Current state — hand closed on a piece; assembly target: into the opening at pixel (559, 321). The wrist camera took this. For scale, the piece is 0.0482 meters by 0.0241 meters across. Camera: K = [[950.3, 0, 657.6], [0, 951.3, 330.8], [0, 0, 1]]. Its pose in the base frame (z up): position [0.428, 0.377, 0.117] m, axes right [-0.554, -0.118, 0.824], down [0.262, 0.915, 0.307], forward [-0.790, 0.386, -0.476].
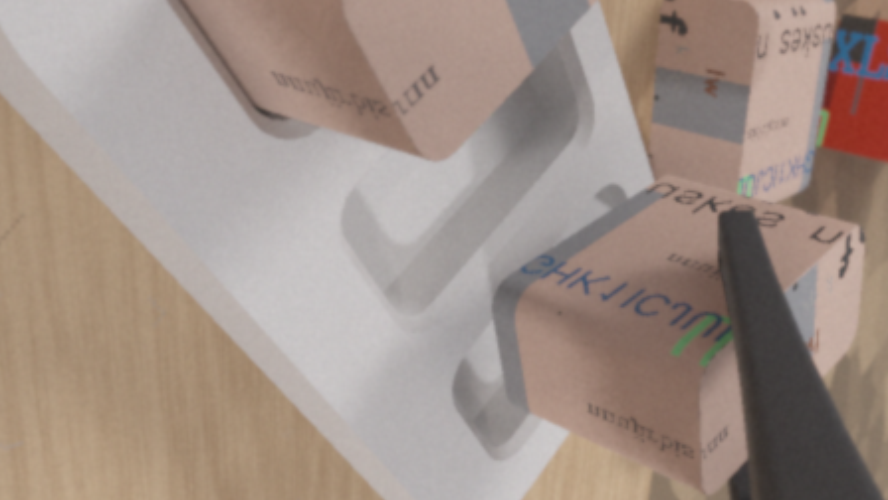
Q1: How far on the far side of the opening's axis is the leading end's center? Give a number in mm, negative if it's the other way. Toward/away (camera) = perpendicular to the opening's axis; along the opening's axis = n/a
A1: -13
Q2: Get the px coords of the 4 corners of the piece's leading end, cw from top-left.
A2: (487, 288), (676, 167), (680, 282), (509, 416)
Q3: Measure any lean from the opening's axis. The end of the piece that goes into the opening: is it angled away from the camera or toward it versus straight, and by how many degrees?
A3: Away from the camera, 2.1°
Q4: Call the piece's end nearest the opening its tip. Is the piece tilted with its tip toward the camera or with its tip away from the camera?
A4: It's tilted 2.1° with its tip away from the camera.
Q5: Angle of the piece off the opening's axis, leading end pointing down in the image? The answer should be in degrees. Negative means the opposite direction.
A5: 0.2
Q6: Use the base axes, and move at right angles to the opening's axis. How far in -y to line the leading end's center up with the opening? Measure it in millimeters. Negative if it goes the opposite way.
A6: -13
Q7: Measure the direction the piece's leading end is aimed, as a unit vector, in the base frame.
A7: [-0.03, 0.02, -1.00]
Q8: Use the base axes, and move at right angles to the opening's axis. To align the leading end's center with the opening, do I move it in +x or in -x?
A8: -x
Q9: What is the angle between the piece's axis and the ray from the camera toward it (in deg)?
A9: 55.1°
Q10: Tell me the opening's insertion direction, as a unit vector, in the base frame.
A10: [0.00, 0.00, -1.00]
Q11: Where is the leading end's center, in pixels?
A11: (597, 285)
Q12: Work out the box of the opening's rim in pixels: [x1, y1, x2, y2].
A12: [451, 182, 645, 461]
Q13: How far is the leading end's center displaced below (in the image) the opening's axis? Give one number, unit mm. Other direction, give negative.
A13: -8
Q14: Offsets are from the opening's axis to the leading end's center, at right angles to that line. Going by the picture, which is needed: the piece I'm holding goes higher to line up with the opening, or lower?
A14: lower
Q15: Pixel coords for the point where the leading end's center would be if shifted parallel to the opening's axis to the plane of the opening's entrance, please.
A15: (536, 263)
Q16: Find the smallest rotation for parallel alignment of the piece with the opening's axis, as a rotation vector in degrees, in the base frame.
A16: [-1, -2, 0]
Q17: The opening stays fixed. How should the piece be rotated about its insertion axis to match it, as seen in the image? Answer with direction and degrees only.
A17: counterclockwise 20.1 degrees
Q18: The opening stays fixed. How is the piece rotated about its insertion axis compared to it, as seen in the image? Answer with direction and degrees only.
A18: clockwise 20.1 degrees
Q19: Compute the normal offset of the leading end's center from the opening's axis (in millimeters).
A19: 16 mm
